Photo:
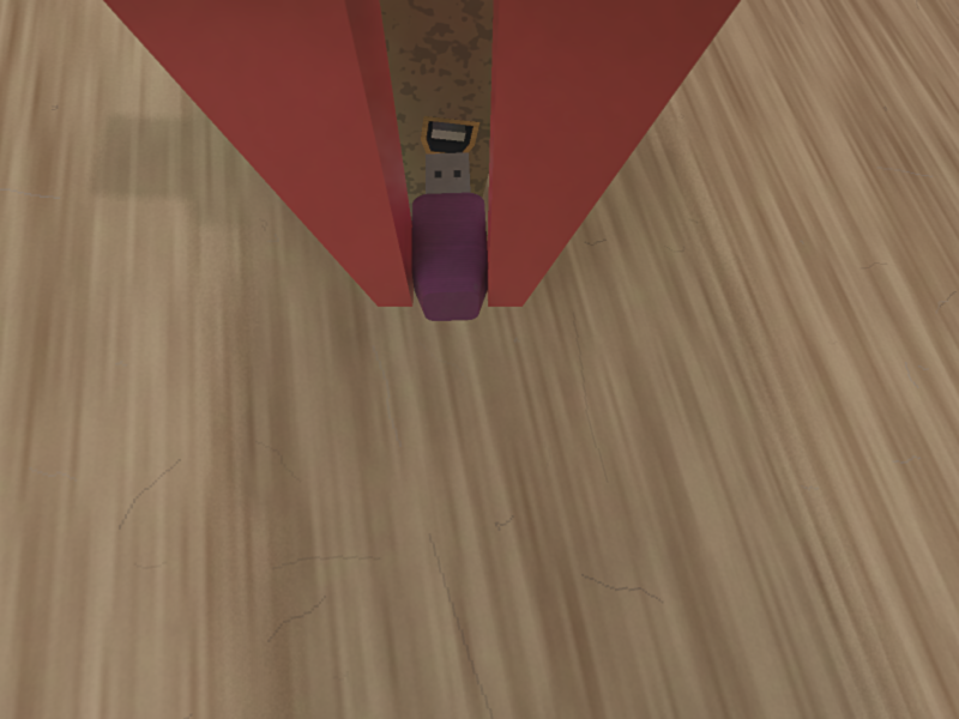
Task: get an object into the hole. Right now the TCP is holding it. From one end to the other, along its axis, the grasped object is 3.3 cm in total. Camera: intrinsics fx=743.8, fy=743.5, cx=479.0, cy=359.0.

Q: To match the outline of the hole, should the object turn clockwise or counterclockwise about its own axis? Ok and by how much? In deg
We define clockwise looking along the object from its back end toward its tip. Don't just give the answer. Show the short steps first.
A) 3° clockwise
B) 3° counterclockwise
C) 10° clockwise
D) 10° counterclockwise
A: Across its tip, its midline runs from (426, 167) to (468, 166)
Matched to the hole, that would run from (426, 165) to (468, 169)
So it's rolled about 10° counterclockwise
Final answer: C
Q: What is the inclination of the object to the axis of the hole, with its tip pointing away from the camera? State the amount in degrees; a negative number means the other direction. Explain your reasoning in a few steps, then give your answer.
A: Tip at (447, 167)
30 mm back along its center line: (451, 292)
If it were straight, that would be at (448, 299)
The difference has a component of 6.6 px toward the camera
At about 3.25 px/mm, that's 6.6 / 3.25 = 2.0 mm
Its back end leans asin(2.0 / 30) = 4° that way, so its tip points away from the camera
Final answer: 4
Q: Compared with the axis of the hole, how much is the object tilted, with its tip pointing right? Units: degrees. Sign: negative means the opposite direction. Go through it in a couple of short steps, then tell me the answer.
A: Tip at (447, 167)
30 mm back along its center line: (451, 292)
If it were straight, that would be at (448, 299)
The difference has a component of 2.1 px right
At about 5.89 px/mm, that's 2.1 / 5.89 = 0.4 mm
Its back end leans asin(0.4 / 30) = 1° that way, so its tip points left
Final answer: -1
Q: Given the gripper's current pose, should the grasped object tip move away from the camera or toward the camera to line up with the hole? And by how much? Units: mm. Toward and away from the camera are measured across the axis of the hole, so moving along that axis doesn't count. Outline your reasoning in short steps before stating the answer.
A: Tip at (447, 167), hole at (448, 138)
Gap along the axis ≈ 7.2 mm
Pushed straight in, it lands at (447, 139)
Its miss has a component of 0.8 px away from the camera
Scale that way ≈ 3.79 px/mm
Offset = 0.8 / 3.79 = 0.2 mm
Final answer: 0.2 mm toward
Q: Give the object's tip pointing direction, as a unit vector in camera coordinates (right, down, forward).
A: [-0.04, -0.84, 0.54]
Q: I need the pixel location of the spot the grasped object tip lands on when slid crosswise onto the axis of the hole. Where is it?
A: (448, 166)
